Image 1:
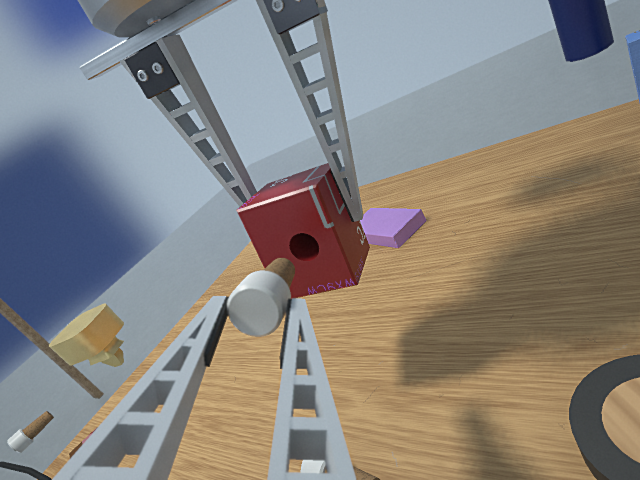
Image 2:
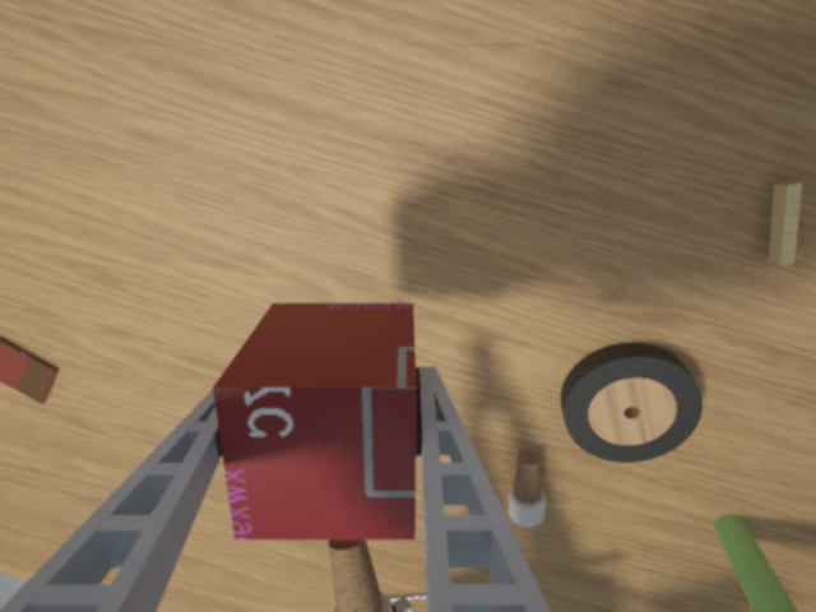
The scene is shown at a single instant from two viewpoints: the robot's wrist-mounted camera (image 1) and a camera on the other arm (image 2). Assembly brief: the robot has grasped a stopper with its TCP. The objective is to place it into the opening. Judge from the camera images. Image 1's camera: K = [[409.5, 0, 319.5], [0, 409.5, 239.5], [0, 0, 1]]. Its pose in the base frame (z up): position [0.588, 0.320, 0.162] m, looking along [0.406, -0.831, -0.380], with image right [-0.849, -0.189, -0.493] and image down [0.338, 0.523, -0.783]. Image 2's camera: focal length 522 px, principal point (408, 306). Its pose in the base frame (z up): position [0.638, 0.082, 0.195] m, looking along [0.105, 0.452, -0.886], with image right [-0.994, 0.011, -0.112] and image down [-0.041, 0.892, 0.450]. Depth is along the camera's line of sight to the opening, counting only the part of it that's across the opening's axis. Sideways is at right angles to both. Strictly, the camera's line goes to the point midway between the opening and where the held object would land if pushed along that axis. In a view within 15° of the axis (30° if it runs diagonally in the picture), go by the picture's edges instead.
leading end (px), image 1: (282, 270)
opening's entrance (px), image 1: (304, 247)
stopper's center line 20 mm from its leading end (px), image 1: (268, 290)
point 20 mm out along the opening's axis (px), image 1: (289, 270)
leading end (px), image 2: (346, 537)
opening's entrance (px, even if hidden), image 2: (352, 471)
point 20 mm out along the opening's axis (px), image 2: (354, 533)
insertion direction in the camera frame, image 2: [0.00, -0.94, -0.34]
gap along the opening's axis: 20.5 mm
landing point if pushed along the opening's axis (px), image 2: (343, 474)
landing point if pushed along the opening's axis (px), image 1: (298, 246)
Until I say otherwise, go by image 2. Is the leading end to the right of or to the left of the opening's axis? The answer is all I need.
left
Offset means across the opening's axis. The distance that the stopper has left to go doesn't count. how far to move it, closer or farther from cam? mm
farther, 0.8 mm
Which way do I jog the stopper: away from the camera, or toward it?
away
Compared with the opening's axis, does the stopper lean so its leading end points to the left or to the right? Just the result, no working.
left
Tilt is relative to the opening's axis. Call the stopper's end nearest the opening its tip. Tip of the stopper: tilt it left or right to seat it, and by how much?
Right by 8°
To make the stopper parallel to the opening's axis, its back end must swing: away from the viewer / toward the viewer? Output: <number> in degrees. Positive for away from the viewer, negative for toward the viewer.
8
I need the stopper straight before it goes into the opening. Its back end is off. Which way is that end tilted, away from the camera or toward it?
Toward the camera.
